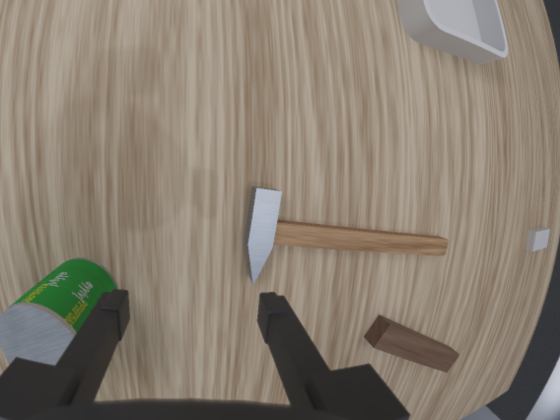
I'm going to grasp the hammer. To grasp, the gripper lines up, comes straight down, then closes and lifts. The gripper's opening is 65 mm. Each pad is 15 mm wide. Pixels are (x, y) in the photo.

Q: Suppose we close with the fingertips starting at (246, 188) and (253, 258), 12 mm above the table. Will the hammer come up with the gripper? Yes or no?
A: No
